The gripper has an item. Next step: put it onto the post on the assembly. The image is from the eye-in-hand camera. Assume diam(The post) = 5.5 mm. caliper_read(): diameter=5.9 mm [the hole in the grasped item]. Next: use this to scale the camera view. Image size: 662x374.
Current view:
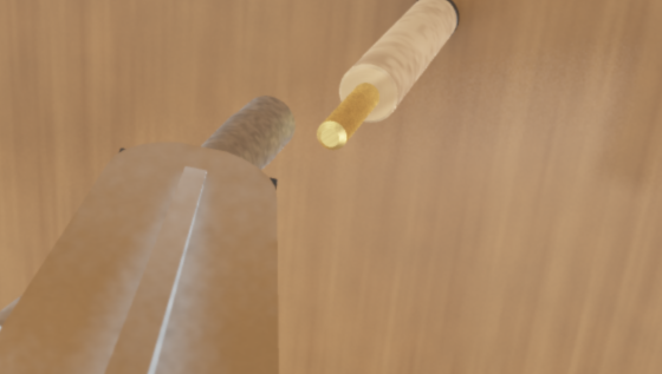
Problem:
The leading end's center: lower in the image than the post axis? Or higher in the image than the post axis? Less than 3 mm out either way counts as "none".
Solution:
none

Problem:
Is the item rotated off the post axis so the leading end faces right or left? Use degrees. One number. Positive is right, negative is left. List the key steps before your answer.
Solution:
Leading end at (269,122)
10 mm back along its center line: (248,141)
If it were straight, that would be at (248,141)
The difference has a component of 0.0 px right
At about 5.57 px/mm, that's 0.0 / 5.57 = 0.0 mm
Its back end leans asin(0.0 / 10) = 0° that way
Final answer: 0

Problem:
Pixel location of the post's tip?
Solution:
(330,137)

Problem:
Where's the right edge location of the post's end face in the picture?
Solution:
(339,138)

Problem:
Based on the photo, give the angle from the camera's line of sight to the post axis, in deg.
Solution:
26 degrees

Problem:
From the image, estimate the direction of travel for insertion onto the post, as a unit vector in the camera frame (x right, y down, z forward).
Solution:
[0.28, -0.40, 0.87]

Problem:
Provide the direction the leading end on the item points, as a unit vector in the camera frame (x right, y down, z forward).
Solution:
[0.28, -0.40, 0.87]

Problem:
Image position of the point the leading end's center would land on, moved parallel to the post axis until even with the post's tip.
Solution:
(271,119)
